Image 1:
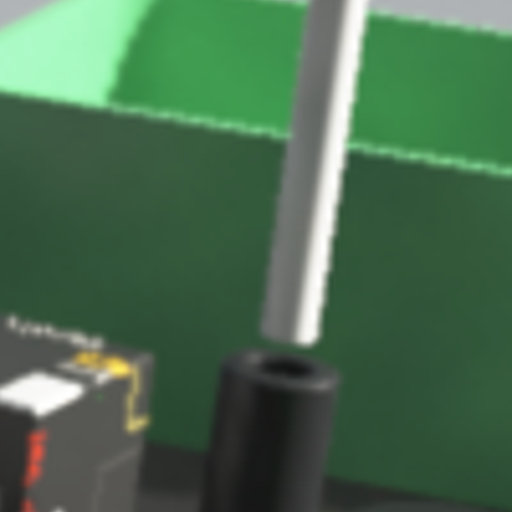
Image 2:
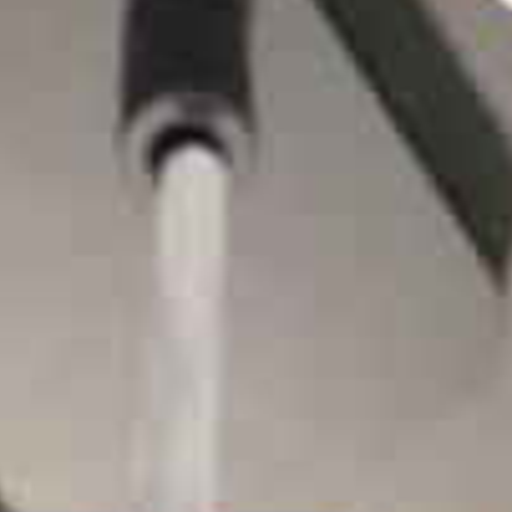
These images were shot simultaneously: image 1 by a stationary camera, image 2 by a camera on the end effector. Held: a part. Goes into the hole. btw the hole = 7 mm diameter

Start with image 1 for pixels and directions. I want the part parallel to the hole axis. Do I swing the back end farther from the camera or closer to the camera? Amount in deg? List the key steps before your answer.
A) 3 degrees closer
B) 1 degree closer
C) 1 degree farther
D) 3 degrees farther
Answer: If it were straight, the part would be seen about 75° from end-on
It's seen about 72° from end-on
Its back end leans 75 - 72 = 3° closer to the camera, so its tip points farther from the camera
Answer: D
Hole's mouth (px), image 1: (280, 366)
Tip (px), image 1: (287, 334)
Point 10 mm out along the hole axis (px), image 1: (295, 274)
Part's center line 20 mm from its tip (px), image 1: (314, 148)
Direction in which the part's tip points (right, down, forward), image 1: [-0.09, 0.93, 0.37]
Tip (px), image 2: (194, 177)
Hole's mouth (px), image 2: (187, 156)
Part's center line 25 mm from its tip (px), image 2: (185, 316)
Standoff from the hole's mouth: 3.3 mm
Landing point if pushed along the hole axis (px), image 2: (193, 160)
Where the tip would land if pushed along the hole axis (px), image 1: (282, 364)
